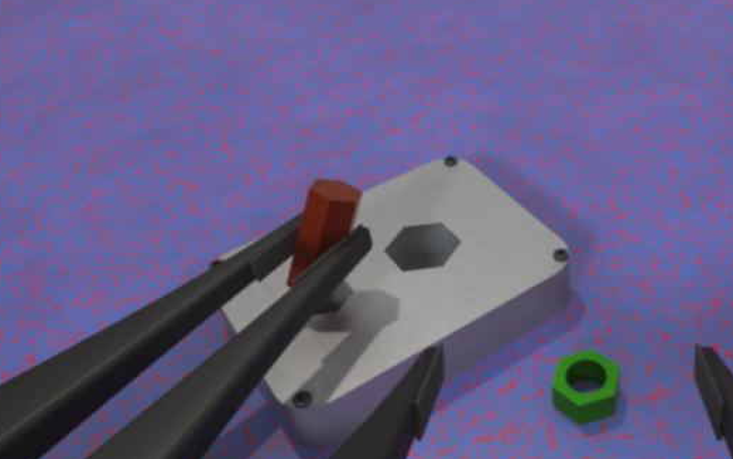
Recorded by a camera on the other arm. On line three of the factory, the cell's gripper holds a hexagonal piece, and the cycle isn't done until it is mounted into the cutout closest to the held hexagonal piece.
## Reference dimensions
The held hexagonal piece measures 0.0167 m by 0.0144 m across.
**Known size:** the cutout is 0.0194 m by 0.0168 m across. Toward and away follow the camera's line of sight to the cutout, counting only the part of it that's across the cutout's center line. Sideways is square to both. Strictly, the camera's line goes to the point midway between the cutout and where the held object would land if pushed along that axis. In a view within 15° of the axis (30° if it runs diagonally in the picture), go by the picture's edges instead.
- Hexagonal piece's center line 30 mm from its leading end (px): [333, 200]
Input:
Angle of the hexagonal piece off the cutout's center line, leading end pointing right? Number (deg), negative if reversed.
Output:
-26
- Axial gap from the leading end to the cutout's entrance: 8.9 mm
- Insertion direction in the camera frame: [0.03, 0.78, 0.62]
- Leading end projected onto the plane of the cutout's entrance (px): [319, 304]
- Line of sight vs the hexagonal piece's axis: 60 degrees
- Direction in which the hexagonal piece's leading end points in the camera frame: [-0.32, 0.89, 0.32]
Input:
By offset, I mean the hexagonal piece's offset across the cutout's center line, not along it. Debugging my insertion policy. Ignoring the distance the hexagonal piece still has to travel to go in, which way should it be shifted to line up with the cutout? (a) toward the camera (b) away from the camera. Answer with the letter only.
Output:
b
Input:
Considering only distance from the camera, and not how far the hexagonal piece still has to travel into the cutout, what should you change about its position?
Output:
Move it farther from the camera
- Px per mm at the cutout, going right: 3.2
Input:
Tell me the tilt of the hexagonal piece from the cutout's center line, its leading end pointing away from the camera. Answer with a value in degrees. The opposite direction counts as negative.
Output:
-8
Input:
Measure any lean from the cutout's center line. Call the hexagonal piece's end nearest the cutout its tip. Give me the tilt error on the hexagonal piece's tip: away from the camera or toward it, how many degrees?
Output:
Toward the camera, 8°
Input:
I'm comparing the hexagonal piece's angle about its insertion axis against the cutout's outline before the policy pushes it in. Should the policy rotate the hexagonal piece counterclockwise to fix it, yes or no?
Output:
No.
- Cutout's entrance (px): [324, 295]
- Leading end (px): [312, 285]
